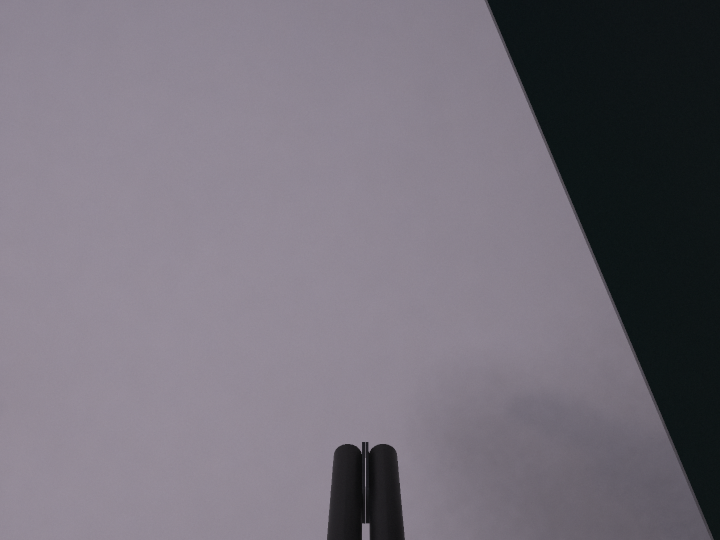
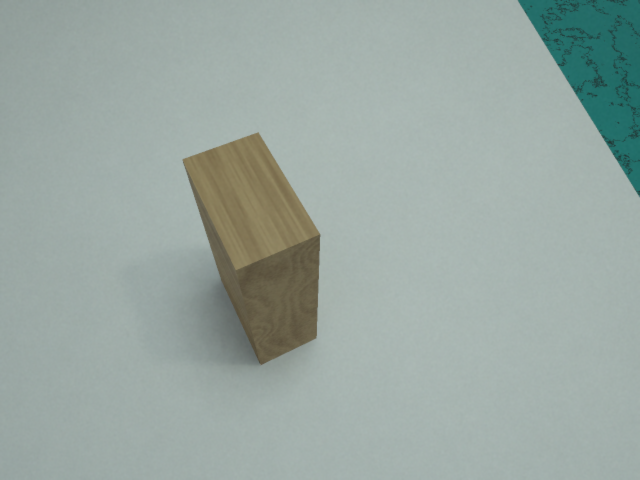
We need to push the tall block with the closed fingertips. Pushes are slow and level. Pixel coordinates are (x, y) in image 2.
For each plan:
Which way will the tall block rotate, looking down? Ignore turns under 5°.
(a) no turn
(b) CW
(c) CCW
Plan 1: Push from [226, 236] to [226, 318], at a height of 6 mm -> c
